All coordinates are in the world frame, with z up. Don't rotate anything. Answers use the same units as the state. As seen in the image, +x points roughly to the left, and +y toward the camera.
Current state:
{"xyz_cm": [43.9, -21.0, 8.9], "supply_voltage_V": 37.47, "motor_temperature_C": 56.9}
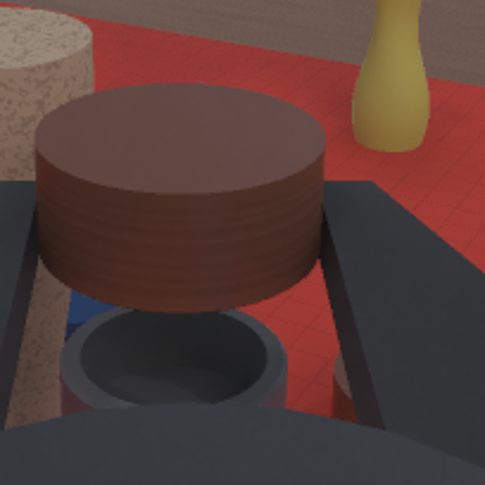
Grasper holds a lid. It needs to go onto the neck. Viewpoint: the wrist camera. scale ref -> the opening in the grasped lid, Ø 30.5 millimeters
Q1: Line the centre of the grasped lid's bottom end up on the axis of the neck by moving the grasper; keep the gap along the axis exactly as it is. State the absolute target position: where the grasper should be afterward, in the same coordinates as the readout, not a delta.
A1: [44.0, -21.1, 8.9]
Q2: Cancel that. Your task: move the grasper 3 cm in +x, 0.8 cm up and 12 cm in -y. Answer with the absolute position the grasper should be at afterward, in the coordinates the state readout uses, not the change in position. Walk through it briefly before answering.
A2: Now at [43.9, -21.0, 8.9]
Move by [3.0, -12.0, 0.8]
x: 43.9 + 3.0 = 46.9
y: -21.0 - 12.0 = -33.0
z: 8.9 + 0.8 = 9.7
Answer: [46.9, -33.0, 9.7]
